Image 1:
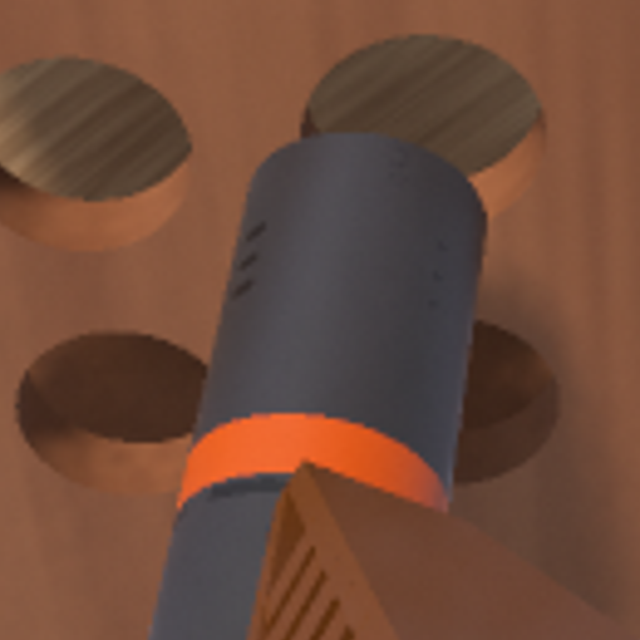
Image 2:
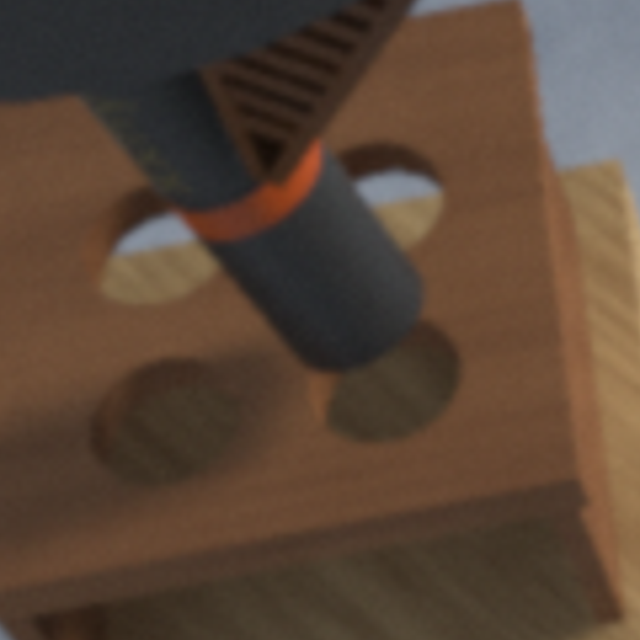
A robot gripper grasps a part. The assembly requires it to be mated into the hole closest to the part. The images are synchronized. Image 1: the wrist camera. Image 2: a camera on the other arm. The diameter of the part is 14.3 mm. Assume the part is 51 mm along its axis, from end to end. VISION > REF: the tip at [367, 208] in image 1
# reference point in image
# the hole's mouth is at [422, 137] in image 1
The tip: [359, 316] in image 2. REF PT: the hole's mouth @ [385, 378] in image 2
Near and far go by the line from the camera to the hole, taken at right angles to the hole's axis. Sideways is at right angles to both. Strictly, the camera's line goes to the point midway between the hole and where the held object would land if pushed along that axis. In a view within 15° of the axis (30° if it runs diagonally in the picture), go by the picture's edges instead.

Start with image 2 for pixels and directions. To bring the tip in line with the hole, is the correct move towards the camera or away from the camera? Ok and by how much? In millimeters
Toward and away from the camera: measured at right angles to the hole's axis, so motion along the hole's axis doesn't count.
Towards, 3 mm
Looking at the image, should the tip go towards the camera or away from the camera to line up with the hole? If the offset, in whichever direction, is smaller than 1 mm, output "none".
Towards
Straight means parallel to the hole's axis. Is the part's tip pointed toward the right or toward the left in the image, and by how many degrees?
Toward the right, 9.4°
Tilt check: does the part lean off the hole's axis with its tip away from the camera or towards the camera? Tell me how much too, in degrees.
Towards, 10.7 degrees
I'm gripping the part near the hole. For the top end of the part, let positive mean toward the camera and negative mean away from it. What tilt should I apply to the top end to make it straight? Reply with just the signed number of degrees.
10.7
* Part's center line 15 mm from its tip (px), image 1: [330, 413]
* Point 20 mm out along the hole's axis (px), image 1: [418, 350]
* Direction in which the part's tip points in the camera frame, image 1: [0.19, -0.77, 0.61]
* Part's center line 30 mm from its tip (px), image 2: [191, 105]
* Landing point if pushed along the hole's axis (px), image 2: [377, 352]
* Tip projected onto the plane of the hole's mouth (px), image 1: [370, 148]
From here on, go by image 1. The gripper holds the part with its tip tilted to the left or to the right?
The tip is tilted to the right.
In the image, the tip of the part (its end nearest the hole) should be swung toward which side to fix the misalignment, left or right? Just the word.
left
